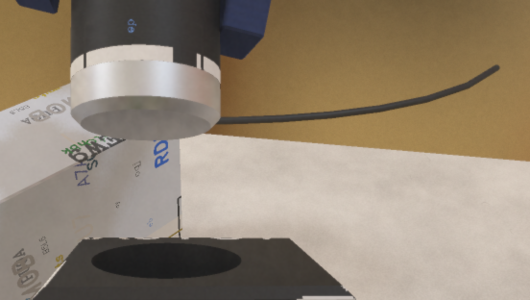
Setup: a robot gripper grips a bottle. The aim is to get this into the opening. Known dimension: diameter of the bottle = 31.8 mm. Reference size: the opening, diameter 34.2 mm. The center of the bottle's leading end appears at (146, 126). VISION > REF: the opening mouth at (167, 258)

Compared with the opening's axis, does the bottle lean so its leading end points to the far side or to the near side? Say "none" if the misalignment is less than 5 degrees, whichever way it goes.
near side
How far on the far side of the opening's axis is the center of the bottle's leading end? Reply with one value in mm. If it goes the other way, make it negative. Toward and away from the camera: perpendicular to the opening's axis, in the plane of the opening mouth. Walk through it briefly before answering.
Leading end at (146, 126), opening at (167, 258)
Gap along the axis ≈ 29.5 mm
Pushed straight in, it lands at (147, 260)
Its miss has a component of 1.6 px to the near side
Scale that way ≈ 1.04 px/mm
Offset = 1.6 / 1.04 = 1.5 mm
So: -1.5
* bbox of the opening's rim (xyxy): [91, 243, 241, 278]
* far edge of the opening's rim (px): (165, 243)
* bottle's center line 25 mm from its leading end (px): (146, 12)
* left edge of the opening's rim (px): (91, 258)
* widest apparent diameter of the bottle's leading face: 130 px
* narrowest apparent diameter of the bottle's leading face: 31 px
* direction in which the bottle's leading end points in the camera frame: [0.00, 1.00, -0.04]
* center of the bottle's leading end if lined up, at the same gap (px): (167, 127)
